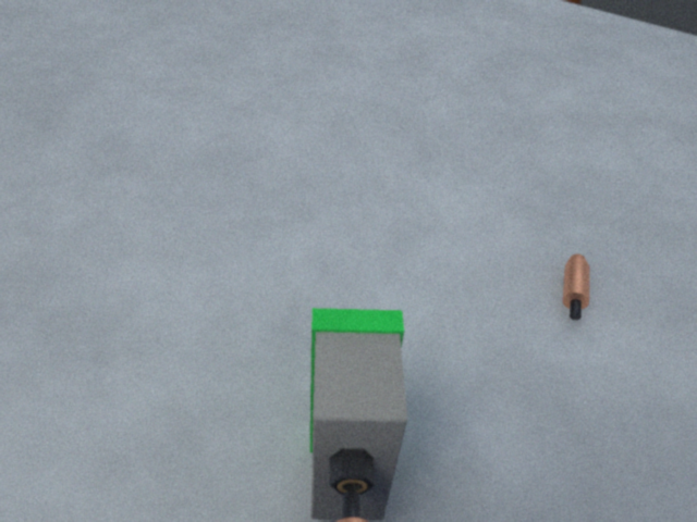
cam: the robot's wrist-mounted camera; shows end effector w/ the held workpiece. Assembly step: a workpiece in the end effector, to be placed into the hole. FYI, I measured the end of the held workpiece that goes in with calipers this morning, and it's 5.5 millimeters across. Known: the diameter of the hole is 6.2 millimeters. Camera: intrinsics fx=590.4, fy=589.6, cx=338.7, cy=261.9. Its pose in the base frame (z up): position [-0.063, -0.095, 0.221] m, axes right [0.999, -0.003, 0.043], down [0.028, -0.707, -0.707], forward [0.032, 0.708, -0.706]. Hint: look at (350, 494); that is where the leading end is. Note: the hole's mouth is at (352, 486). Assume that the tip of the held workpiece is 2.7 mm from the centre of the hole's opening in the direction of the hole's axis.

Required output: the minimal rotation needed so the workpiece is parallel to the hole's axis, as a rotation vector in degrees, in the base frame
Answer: [10, 0, 0]
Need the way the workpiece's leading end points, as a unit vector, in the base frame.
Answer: [0.00, 0.98, -0.18]
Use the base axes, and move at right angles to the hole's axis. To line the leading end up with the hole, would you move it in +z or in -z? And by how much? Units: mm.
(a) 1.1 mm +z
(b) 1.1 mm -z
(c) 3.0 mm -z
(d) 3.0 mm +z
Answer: b
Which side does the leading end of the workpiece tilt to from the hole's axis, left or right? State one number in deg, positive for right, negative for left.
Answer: -1
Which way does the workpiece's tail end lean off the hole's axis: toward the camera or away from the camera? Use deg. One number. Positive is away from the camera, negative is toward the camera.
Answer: -10
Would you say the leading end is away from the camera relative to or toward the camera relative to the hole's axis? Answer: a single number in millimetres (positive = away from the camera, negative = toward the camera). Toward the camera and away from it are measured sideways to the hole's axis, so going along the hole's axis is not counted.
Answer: -1.1
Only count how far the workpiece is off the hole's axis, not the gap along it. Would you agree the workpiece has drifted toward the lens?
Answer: Yes
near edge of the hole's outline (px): (352, 481)
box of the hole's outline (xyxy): [341, 481, 363, 491]
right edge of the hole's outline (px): (363, 486)
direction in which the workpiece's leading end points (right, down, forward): [-0.01, -0.57, 0.82]
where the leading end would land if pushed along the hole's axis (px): (350, 485)
